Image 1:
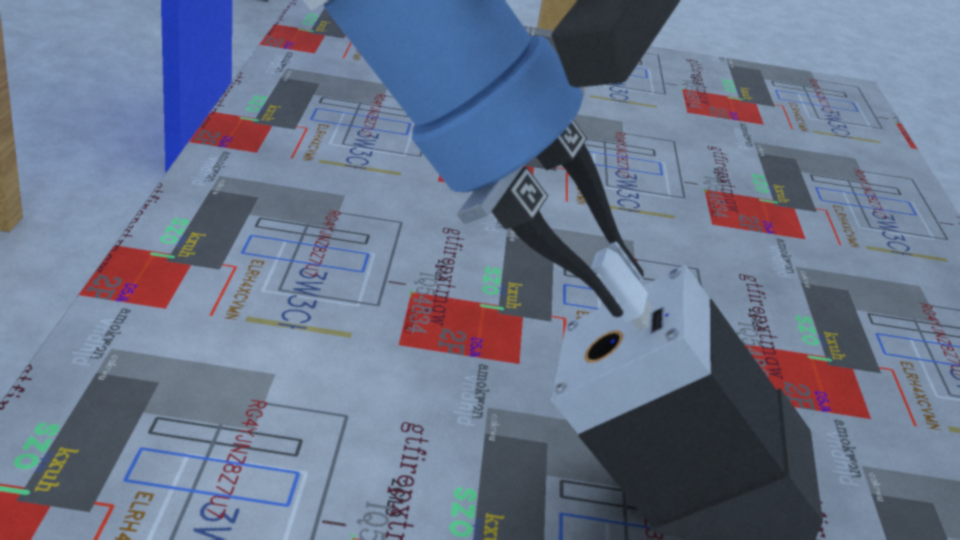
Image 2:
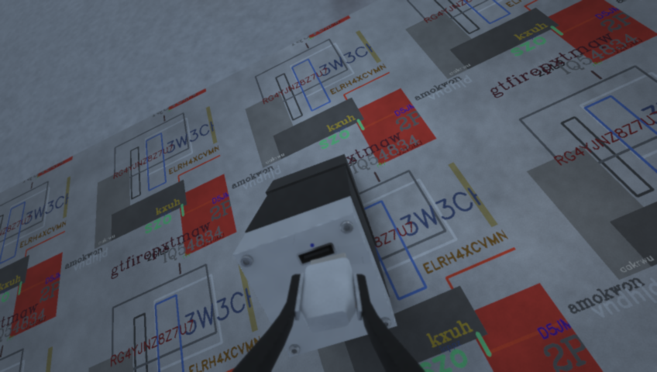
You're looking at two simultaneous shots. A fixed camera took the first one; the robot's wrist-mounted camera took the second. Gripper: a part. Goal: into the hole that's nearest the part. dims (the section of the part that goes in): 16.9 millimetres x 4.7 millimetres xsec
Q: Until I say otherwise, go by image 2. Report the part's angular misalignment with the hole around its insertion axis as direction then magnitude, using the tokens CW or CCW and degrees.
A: CW 5
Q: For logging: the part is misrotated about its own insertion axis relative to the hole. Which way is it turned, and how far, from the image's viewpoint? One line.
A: clockwise 5 degrees
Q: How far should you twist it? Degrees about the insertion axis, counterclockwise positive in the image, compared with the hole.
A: +5
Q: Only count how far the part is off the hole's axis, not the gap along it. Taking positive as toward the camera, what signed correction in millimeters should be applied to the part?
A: -0.9 mm
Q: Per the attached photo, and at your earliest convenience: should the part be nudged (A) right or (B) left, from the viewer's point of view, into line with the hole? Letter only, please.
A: B
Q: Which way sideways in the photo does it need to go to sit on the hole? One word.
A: left
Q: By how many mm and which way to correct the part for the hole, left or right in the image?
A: 6.4 mm left
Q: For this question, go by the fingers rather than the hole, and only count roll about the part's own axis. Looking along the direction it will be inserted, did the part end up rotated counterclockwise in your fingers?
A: Yes
